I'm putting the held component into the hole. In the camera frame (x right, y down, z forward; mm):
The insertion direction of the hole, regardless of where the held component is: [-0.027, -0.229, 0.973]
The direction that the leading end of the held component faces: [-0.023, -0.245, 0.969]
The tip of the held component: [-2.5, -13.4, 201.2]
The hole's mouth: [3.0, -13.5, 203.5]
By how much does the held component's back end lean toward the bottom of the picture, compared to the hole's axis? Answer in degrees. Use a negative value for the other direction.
1

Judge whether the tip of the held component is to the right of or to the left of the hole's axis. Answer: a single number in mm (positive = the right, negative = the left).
-5.6

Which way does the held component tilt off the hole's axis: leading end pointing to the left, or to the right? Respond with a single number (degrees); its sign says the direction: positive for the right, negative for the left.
0
